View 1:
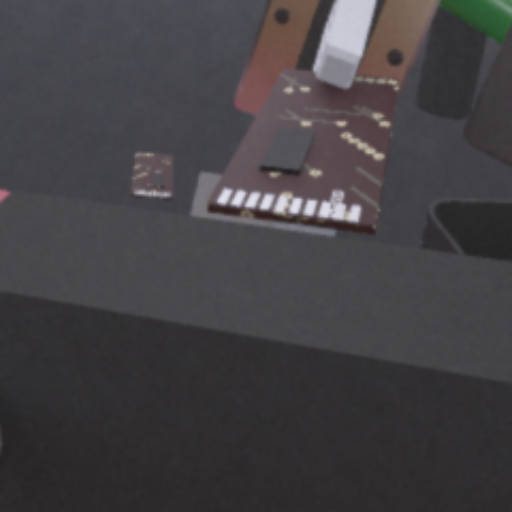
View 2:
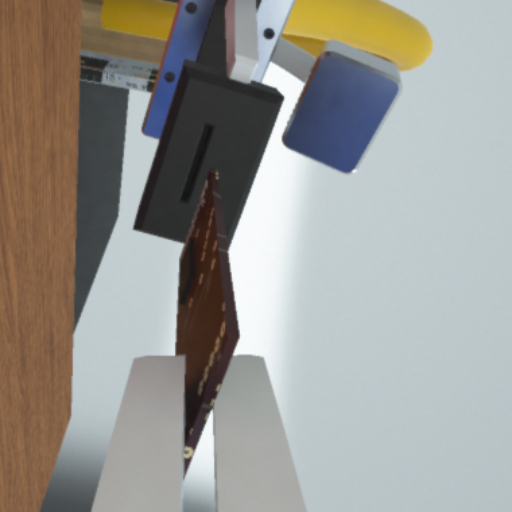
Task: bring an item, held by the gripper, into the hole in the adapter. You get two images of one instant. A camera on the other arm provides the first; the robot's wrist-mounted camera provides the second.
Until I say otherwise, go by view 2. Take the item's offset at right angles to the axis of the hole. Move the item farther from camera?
No

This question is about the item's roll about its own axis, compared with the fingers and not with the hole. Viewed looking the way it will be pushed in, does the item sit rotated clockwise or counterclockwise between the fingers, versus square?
clockwise

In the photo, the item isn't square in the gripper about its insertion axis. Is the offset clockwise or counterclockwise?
Clockwise
